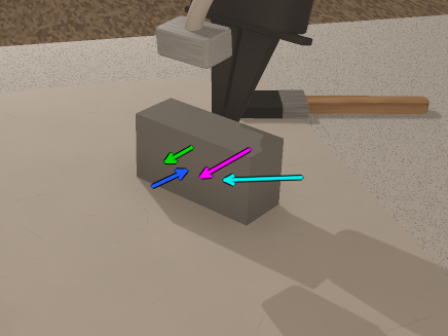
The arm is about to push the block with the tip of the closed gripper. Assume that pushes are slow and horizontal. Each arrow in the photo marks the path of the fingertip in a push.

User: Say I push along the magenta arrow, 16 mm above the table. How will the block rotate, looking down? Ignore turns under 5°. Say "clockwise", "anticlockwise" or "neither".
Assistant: neither

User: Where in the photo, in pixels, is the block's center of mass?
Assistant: (206, 158)

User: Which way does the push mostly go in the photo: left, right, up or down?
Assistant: left

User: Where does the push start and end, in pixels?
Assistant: From (249, 149) to (201, 176)
